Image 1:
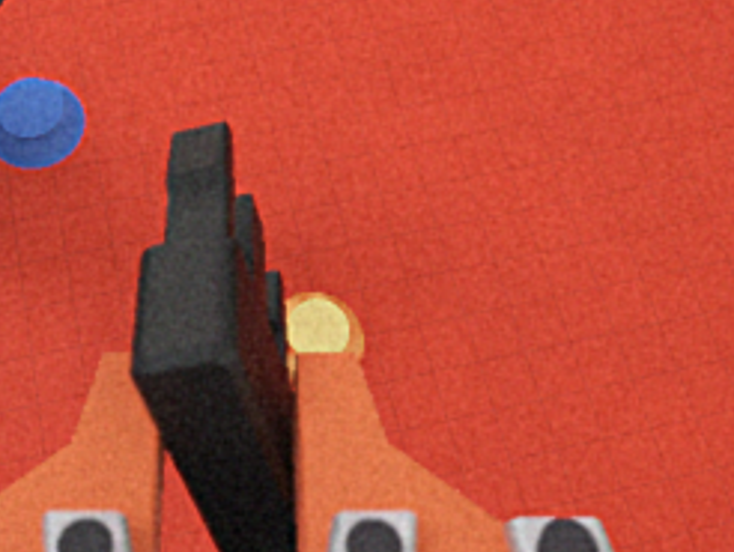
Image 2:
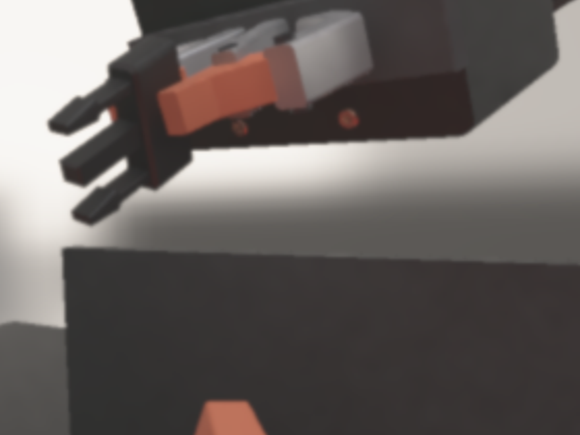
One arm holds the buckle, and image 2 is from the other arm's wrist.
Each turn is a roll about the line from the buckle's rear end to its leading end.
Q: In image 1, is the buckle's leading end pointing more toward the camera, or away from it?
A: Away

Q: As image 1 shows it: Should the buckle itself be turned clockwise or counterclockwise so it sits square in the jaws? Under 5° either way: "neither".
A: Clockwise
